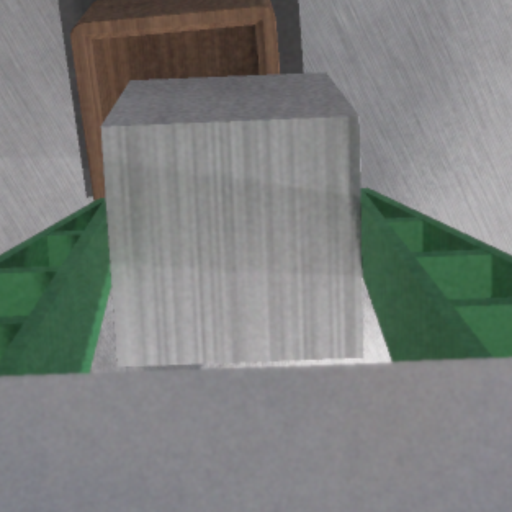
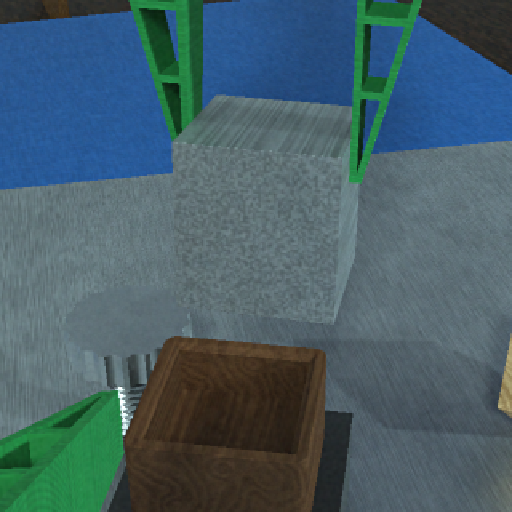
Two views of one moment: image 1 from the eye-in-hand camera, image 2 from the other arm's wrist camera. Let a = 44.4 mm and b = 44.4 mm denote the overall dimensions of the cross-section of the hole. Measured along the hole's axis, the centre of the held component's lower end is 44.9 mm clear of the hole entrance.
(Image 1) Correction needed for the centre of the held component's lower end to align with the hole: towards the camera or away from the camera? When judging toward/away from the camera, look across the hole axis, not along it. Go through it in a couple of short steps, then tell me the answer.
Image 1: leading end at (232, 171), hole at (181, 112)
Image 2: leading end at (270, 279), hole at (231, 393)
Let g be the gap along the axis, d the offset away from image 1's camera, and s the offset to the right in image 1
s ≈ 13.1 mm
In image 1 it looks 11.5 mm out along the axis: 0.3 g + 0.95 d - 0.09 s = 11.5
In image 2 it looks 32.1 mm out along the axis: 0.77 g - 0.6 d - 0.23 s = 32.1
Solving: g = 44.9 mm, d = -0.8 mm
Final answer: away
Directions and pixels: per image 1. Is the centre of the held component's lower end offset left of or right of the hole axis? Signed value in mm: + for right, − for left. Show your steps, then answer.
Leading end at (232, 171), hole at (181, 112)
Gap along the axis ≈ 44.9 mm
Pushed straight in, it lands at (229, 111)
Its miss has a component of 47.8 px right
Scale that way ≈ 3.64 px/mm
Offset = 47.8 / 3.64 = 13.1 mm
Final answer: +13.1
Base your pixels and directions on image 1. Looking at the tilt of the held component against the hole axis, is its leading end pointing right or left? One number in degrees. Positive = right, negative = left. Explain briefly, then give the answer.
Leading end at (232, 171)
30 mm back along its center line: (233, 213)
If it were straight, that would be at (234, 228)
The difference has a component of 1.3 px left
At about 5.24 px/mm, that's 1.3 / 5.24 = 0.2 mm
Its back end leans asin(0.2 / 30) = 0° that way
Final answer: 0
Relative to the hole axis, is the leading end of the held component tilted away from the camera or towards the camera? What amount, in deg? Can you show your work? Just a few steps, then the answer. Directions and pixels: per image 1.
If it were straight, the held component would be seen about 21° from end-on
It's seen about 15° from end-on
Its back end leans 21 - 15 = 6° towards the camera, so its leading end points away from the camera
Final answer: away, 6°
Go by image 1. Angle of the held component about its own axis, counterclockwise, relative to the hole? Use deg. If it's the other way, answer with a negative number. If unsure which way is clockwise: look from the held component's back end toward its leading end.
-3
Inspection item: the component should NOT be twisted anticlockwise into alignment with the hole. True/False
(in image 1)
False
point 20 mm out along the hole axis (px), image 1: (178, 136)
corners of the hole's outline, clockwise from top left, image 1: (91, 41), (255, 26), (268, 180), (112, 194)
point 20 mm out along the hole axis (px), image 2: (229, 342)
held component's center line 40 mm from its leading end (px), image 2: (273, 148)
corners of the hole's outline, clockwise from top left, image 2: (179, 345), (309, 357), (290, 449), (143, 434)
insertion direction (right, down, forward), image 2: [-0.01, 0.85, 0.52]
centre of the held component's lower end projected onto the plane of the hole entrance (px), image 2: (271, 399)
